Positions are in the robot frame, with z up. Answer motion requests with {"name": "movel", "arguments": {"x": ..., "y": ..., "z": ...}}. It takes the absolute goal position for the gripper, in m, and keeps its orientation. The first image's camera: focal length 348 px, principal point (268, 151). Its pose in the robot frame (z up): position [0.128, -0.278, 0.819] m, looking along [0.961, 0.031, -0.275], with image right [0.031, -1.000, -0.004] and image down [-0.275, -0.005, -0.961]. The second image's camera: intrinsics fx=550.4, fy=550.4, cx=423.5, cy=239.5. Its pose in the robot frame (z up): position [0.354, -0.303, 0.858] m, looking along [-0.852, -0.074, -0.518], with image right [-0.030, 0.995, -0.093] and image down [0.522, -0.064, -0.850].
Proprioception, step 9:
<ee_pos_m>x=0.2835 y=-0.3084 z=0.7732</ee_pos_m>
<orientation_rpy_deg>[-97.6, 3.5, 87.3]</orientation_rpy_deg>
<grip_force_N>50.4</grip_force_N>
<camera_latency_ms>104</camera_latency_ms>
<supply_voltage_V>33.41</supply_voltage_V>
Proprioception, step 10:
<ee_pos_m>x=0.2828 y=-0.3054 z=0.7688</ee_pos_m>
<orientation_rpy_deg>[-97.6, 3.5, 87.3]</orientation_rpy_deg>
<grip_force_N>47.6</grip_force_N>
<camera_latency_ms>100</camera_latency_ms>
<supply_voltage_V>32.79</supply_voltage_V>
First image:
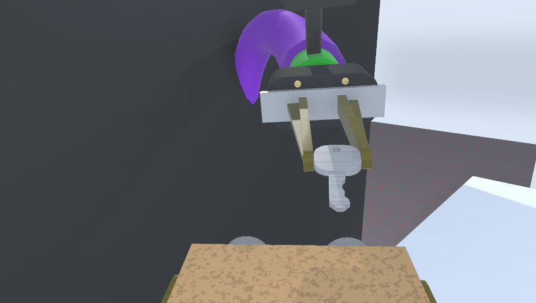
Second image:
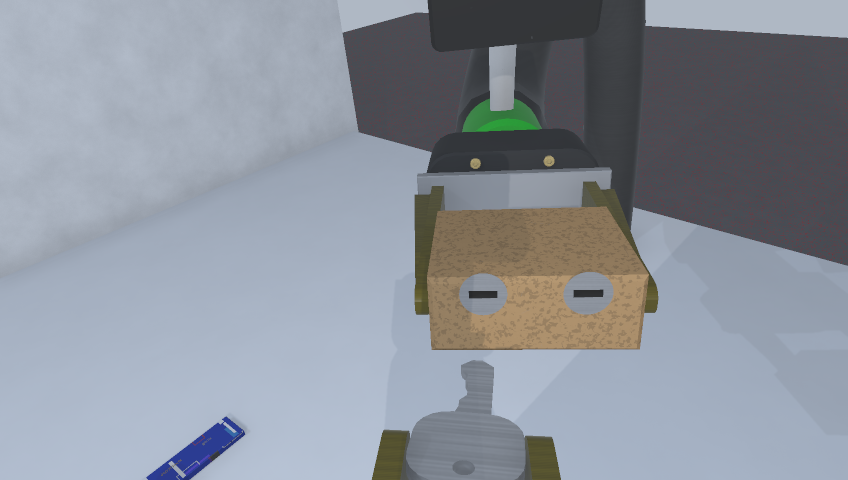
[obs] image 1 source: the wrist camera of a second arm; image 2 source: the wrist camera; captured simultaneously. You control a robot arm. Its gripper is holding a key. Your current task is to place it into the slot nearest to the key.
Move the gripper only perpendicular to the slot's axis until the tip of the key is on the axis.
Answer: {"name": "movel", "arguments": {"x": 0.2825, "y": -0.3034, "z": 0.7714}}

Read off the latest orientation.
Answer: [-97.6, 3.5, 87.3]

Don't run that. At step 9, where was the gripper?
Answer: x=0.2835 y=-0.3084 z=0.7732
